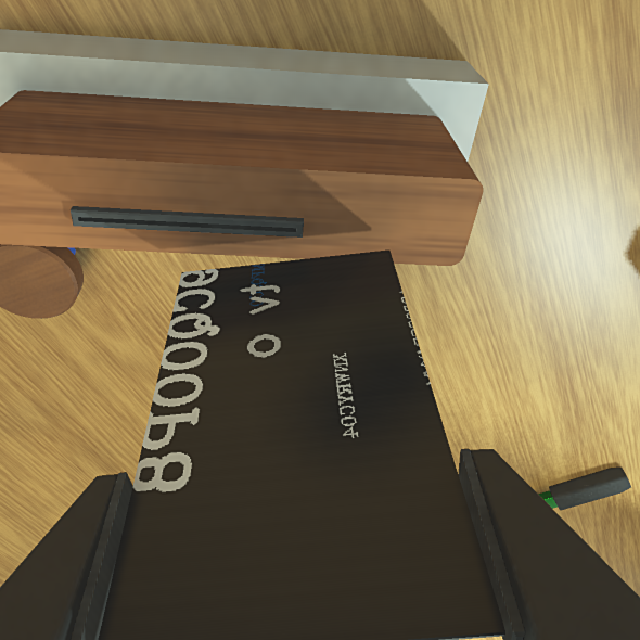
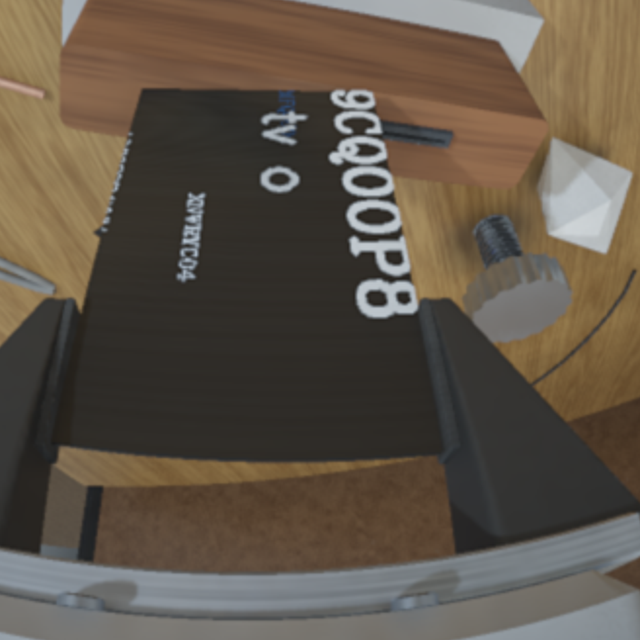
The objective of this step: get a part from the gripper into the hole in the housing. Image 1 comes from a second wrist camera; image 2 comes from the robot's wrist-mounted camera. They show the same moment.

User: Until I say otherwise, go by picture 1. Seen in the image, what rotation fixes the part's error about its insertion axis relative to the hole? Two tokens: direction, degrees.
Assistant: clockwise 10
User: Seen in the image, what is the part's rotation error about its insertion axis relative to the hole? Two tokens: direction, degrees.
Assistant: anticlockwise 10
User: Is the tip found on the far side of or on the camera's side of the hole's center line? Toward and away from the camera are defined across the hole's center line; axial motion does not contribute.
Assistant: far side
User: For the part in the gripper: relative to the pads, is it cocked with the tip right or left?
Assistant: left
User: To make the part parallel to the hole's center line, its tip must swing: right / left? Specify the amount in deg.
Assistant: right, 1°
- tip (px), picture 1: (285, 262)
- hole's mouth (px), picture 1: (188, 224)
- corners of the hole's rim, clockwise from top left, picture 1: (82, 217), (292, 228), (292, 232), (82, 221)
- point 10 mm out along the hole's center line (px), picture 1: (182, 247)
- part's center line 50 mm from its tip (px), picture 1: (289, 422)
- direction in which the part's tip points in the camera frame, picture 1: [-0.03, -0.57, 0.82]
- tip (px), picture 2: (256, 90)
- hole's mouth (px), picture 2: (347, 127)
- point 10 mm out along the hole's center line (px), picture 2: (352, 154)
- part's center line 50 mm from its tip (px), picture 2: (251, 261)
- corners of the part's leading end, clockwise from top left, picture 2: (147, 87), (365, 90), (365, 94), (148, 90)
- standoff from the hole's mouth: 2.3 mm
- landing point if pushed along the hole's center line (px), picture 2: (256, 85)
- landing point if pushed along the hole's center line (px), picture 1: (285, 256)
